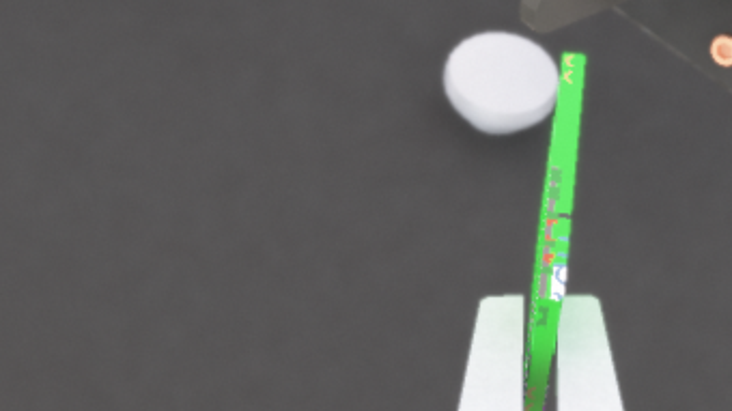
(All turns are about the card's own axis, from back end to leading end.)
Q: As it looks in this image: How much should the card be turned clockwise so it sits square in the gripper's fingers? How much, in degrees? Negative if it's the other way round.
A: -6
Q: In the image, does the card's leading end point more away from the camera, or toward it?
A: away
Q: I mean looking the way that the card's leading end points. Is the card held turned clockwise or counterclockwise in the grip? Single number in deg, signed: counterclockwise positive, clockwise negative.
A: -6
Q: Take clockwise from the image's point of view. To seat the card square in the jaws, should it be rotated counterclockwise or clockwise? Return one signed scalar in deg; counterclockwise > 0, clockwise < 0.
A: +6
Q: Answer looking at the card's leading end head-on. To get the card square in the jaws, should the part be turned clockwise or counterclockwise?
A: clockwise
